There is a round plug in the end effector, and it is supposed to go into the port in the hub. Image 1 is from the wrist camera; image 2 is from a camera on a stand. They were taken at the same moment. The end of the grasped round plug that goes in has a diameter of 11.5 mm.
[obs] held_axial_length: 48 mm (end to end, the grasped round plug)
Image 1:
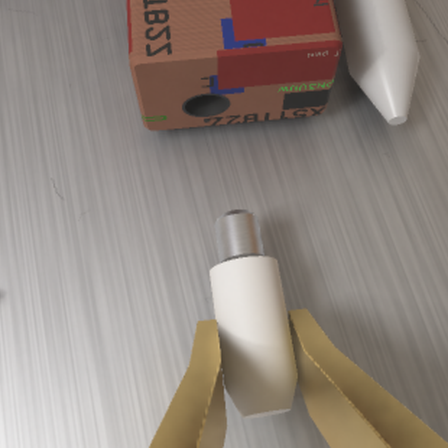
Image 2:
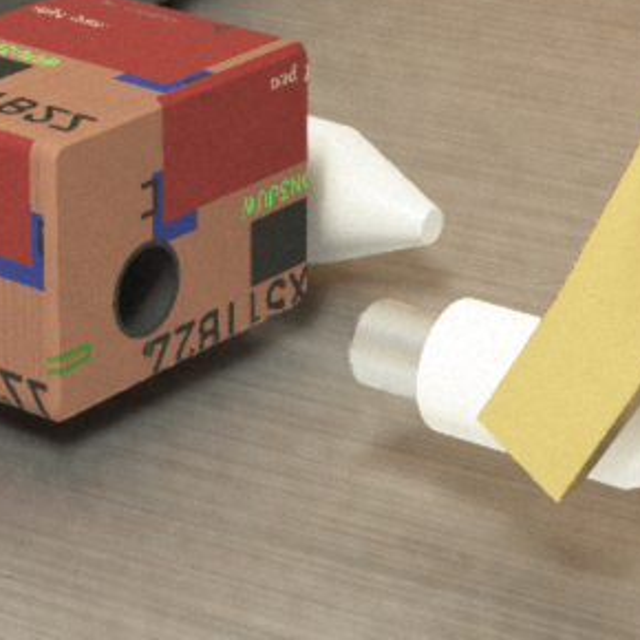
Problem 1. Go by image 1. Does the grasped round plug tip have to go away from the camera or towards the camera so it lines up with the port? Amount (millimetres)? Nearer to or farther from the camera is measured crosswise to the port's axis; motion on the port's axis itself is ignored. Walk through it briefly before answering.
Image 1: tip at x=235, y=215, port at x=206, y=105
Image 2: tip at x=365, y=338, port at x=146, y=289
Let g be the gap along the axis, d the offset away from image 1's camera, and s the offset to the right in image 1
s ≈ 4.7 mm
In image 1 it looks 29.5 mm out along the axis: 0.88 g + 0.48 d - 0.01 s = 29.5
In image 2 it looks -2.8 mm across the axis (down is positive): 0.85 d - 0.52 s = -2.8
Solving: g = 33.8 mm, d = -0.4 mm
Final answer: away, 0.4 mm
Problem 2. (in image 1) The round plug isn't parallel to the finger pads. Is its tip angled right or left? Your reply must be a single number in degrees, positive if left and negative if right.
2
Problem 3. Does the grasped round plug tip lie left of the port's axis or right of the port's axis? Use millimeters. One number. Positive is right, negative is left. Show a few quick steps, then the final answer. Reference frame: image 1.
Tip at x=235, y=215, port at x=206, y=105
Gap along the axis ≈ 33.8 mm
Pushed straight in, it lands at x=222, y=103
Its miss has a component of 16.3 px right
Scale that way ≈ 3.5 px/mm
Offset = 16.3 / 3.5 = 4.7 mm
Final answer: 4.7
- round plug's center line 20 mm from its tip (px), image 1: x=247, y=290
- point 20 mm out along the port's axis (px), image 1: x=212, y=169
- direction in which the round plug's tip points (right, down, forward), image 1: [-0.15, -0.87, 0.48]
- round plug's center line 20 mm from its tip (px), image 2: x=494, y=376
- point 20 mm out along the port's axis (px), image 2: x=261, y=326
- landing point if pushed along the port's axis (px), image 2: x=169, y=275
